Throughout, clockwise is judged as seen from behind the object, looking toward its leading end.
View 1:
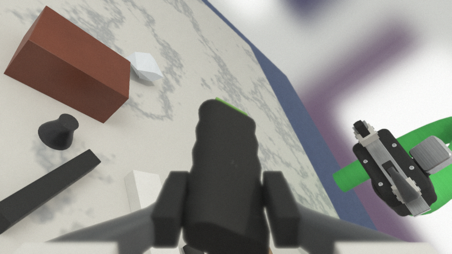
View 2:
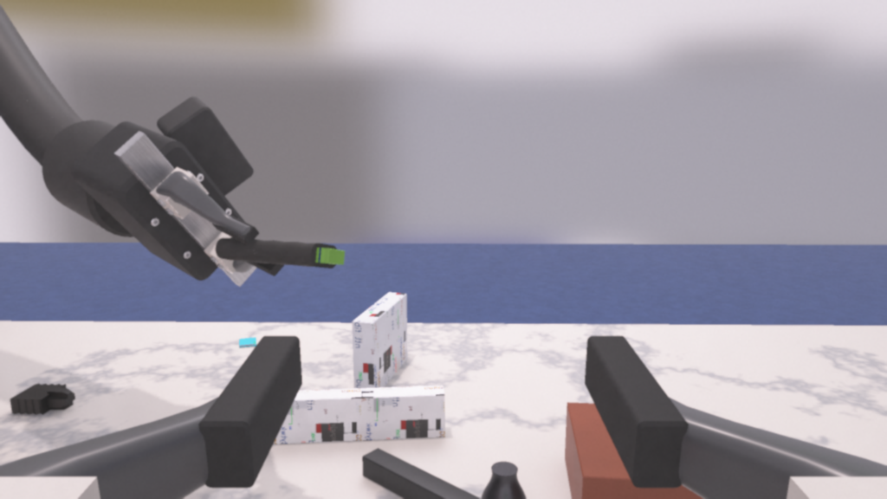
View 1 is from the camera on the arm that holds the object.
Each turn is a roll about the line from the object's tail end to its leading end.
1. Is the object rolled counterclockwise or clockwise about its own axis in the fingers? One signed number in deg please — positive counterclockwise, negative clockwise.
-32
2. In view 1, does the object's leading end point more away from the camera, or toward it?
Away
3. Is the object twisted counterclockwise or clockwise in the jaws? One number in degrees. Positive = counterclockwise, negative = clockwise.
-32
